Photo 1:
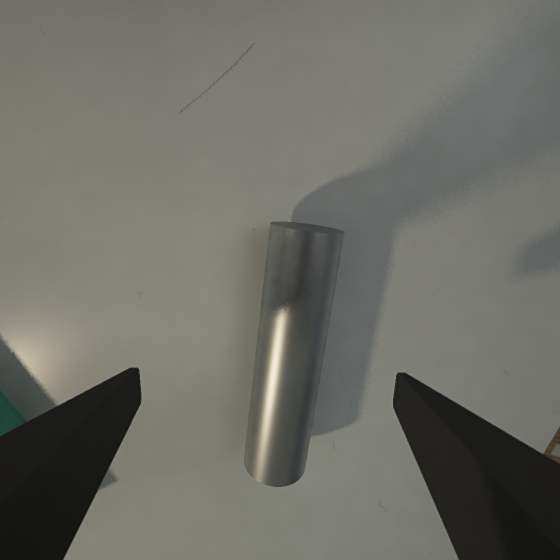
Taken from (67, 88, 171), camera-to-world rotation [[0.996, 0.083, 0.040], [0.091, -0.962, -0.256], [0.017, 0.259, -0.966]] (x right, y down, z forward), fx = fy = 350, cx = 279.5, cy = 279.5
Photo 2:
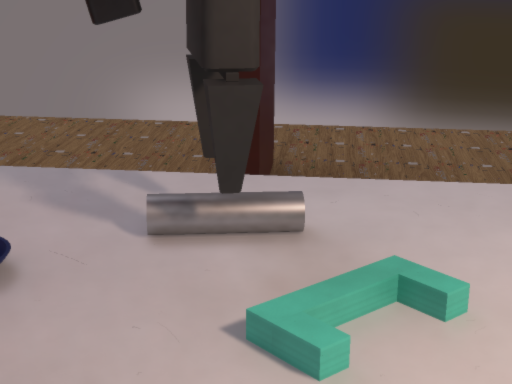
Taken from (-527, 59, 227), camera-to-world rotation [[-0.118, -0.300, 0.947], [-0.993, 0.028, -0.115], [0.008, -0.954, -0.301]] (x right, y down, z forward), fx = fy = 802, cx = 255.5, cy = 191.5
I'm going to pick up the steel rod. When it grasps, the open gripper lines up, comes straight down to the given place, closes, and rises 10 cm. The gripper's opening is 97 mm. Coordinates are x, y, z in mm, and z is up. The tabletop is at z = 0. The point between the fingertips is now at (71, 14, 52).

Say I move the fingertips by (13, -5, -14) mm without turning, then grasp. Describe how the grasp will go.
The fingers miss it, and close on air.

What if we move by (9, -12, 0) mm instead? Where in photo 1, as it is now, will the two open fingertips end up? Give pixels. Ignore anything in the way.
(164, 413) and (412, 417)

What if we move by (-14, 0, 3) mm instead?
(99, 385) and (359, 389)

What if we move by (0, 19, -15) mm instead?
(153, 321) and (390, 326)

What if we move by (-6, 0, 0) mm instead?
(125, 383) and (380, 387)

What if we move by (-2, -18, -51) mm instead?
(172, 362) and (353, 365)

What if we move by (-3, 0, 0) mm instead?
(133, 383) and (387, 388)
